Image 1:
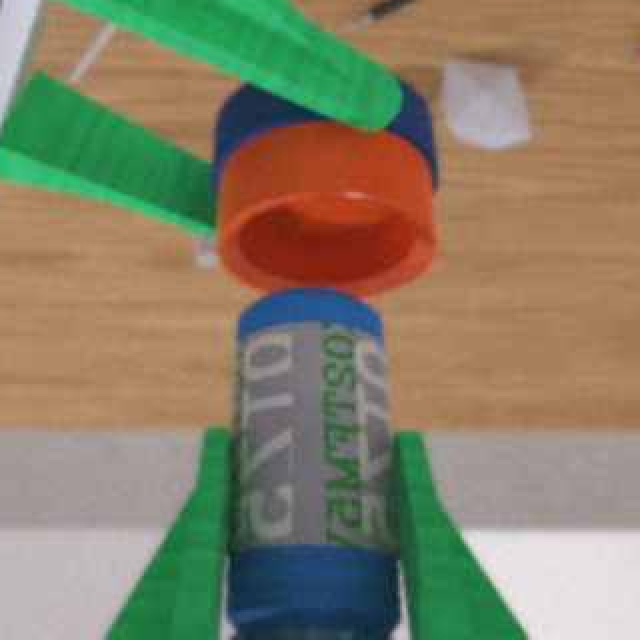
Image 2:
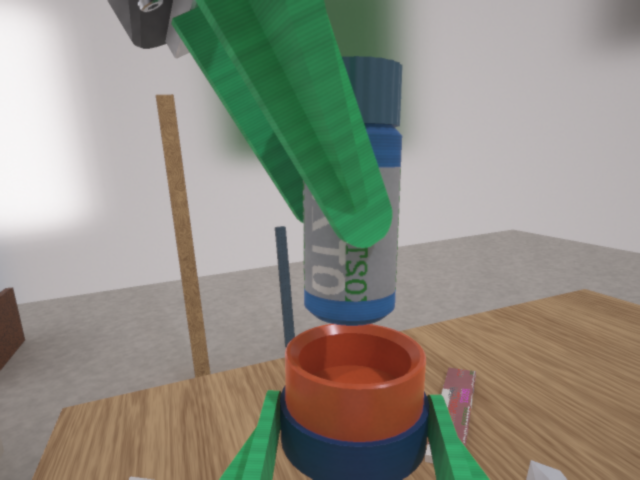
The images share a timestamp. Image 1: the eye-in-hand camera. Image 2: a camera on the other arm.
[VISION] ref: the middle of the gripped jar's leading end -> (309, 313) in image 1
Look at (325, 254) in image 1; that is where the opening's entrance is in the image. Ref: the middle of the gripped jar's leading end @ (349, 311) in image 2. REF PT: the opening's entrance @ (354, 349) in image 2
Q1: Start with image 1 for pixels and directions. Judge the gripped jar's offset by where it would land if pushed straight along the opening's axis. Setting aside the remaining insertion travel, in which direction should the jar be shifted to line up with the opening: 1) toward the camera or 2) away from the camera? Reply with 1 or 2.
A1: 2
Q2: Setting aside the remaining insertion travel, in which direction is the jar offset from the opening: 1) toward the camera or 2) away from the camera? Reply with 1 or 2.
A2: 1
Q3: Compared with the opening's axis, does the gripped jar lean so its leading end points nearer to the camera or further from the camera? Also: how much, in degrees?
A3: 0 deg
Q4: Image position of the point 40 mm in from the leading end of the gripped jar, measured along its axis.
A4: (313, 614)
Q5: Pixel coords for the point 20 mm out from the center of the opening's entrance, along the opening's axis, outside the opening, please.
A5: (328, 373)
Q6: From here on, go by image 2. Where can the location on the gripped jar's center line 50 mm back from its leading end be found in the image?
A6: (353, 90)
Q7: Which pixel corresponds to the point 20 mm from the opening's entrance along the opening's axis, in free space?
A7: (356, 274)
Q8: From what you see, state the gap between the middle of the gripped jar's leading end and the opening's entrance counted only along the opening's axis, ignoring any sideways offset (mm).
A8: 11.9 mm
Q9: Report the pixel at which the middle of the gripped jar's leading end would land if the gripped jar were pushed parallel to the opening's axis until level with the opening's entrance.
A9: (348, 356)
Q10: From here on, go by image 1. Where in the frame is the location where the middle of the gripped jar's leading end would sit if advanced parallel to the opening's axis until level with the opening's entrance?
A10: (308, 244)
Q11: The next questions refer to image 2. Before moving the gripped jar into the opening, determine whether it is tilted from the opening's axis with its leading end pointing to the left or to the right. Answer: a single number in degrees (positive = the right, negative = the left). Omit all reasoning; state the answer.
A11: 0
